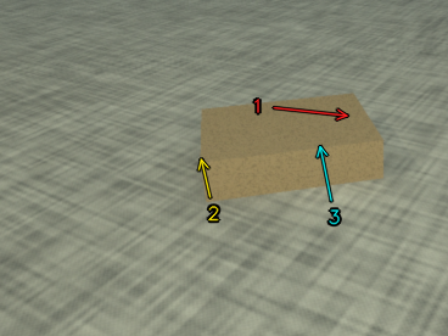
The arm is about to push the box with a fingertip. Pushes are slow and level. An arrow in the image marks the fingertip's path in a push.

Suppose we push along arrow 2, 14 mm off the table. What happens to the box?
It slides, and turns clockwise by about 25° (seen from above).

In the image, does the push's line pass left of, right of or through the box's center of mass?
Left of it

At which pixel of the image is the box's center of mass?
(287, 141)

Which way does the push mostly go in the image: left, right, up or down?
up

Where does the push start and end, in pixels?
From (210, 197) to (201, 159)
